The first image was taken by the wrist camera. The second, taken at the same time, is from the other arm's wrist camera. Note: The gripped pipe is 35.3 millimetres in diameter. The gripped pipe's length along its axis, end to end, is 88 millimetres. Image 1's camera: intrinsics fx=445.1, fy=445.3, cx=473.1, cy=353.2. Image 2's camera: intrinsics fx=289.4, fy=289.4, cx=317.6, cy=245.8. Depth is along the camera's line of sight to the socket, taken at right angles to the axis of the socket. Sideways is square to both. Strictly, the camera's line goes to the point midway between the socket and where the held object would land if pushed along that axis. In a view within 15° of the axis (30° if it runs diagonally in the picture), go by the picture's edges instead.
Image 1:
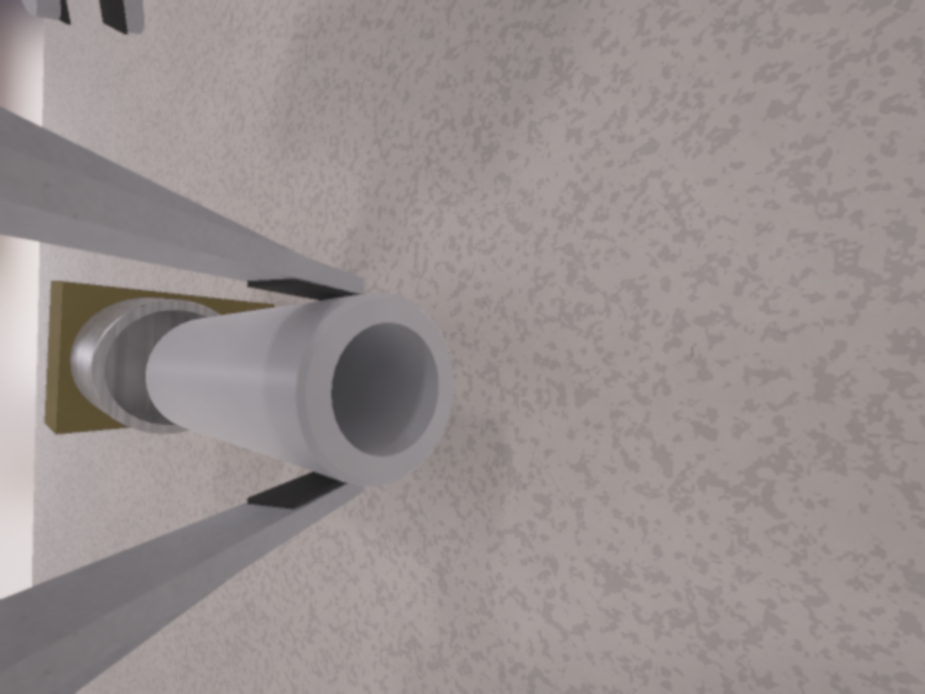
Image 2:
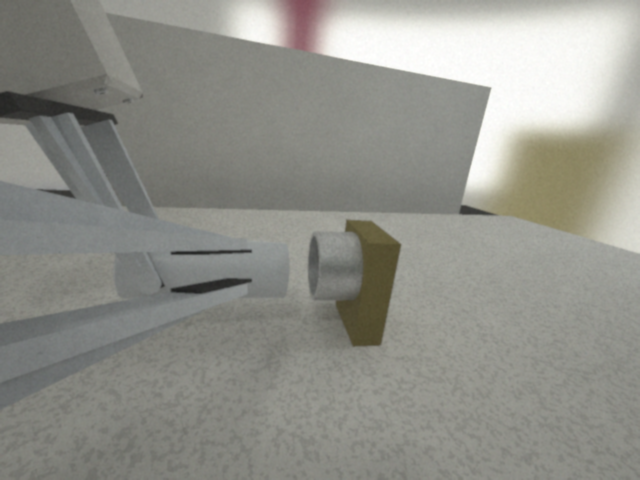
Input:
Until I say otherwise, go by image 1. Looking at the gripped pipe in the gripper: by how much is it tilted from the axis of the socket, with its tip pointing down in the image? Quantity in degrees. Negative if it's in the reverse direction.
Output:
4

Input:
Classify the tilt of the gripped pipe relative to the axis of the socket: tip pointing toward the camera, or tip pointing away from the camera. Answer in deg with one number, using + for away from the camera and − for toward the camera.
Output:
5

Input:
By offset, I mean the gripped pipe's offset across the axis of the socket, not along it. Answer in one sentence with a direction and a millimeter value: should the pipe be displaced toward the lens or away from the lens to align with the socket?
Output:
It should be displaced 3 mm toward the lens.

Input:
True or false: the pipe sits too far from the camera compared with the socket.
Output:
True

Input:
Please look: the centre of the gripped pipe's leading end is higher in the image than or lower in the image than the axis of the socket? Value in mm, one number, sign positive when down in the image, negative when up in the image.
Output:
-1

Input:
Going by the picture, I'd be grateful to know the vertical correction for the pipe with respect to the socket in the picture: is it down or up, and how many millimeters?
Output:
Down, 1 mm
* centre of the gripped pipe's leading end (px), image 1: x=213, y=374
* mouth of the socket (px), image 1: x=177, y=367
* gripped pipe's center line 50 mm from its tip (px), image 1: x=290, y=380
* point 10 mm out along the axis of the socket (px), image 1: x=189, y=371
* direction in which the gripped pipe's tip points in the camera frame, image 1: [-0.75, 0.00, 0.66]
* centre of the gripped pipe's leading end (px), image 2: x=283, y=270
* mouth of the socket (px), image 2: x=313, y=265
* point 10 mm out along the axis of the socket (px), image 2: x=297, y=265
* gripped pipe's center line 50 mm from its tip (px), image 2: x=199, y=268
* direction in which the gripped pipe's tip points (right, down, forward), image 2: [0.95, 0.05, 0.30]
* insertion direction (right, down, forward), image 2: [0.98, 0.03, 0.19]
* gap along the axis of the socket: 19 mm
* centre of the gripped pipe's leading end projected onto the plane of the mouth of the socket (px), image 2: x=312, y=270
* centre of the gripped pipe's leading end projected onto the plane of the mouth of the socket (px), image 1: x=190, y=367
